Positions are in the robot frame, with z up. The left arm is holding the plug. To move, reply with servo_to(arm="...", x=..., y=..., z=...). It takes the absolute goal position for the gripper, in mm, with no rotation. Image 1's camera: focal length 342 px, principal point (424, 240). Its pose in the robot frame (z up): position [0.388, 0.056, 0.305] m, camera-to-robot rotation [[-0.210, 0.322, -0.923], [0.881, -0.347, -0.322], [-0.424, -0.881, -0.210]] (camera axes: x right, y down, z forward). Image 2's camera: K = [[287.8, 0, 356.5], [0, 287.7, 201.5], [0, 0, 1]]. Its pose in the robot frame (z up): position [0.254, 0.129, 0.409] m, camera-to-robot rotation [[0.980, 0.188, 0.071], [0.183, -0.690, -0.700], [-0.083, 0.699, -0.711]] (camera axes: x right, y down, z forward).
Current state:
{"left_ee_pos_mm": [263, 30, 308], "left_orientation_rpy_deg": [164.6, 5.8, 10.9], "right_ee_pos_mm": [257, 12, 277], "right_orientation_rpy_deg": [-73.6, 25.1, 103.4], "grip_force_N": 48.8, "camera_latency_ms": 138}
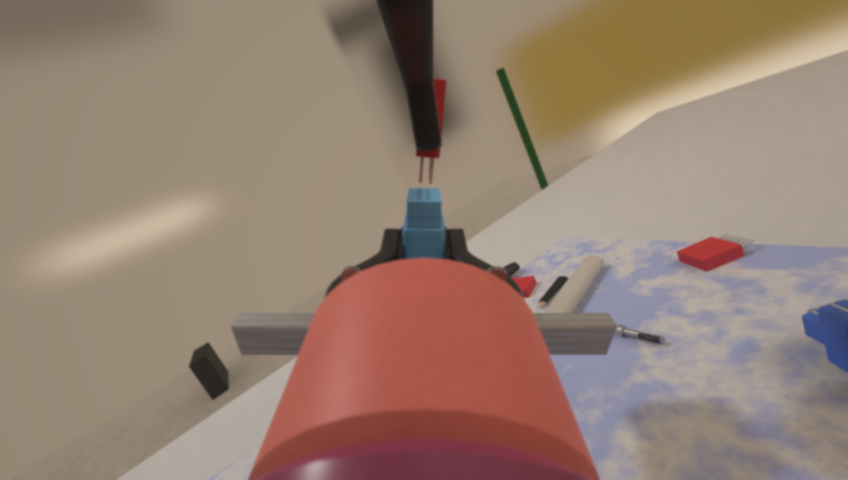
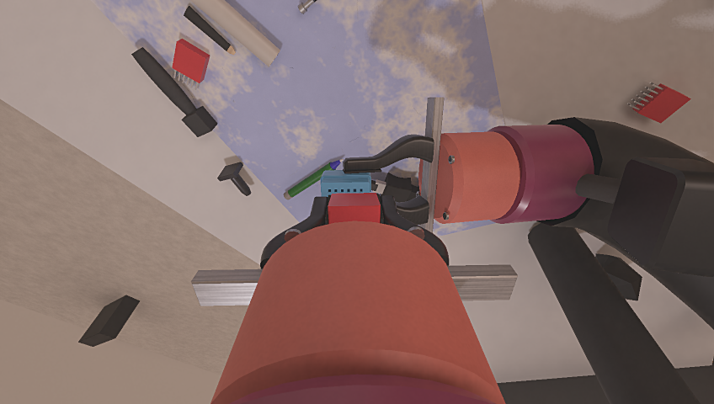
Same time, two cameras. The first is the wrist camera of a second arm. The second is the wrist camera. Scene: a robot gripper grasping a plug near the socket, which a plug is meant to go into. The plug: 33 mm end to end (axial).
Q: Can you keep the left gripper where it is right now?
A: servo_to(arm="left", x=263, y=30, z=308)
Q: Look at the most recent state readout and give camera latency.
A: 138 ms
